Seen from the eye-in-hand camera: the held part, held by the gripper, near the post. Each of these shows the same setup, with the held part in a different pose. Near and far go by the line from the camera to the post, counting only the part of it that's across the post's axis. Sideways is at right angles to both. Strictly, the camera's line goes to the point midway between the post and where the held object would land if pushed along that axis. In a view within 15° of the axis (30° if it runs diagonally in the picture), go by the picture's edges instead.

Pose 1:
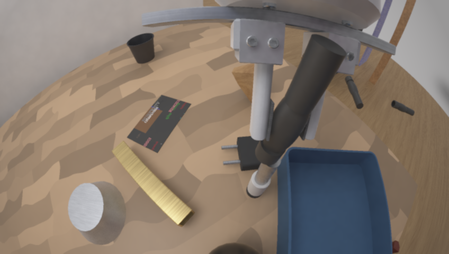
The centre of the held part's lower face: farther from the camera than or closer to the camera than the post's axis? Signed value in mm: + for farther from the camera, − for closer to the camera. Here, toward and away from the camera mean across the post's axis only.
0.4
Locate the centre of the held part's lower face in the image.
(267, 153)
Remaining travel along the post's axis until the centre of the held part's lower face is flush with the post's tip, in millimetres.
3.0 mm

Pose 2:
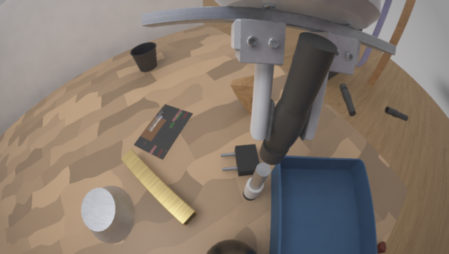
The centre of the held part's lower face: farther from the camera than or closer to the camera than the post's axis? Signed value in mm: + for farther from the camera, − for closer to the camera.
0.0
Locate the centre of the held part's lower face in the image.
(271, 153)
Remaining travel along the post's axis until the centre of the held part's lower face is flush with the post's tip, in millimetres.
26.8 mm

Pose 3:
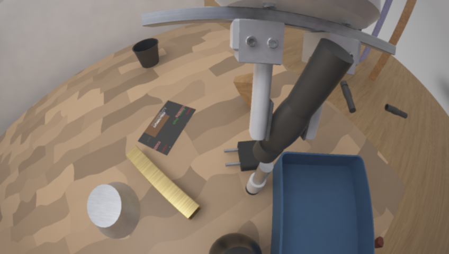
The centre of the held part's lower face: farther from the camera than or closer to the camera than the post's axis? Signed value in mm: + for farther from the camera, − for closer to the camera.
-6.8
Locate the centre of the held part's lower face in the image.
(264, 152)
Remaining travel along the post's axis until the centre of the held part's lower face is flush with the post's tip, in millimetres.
31.1 mm
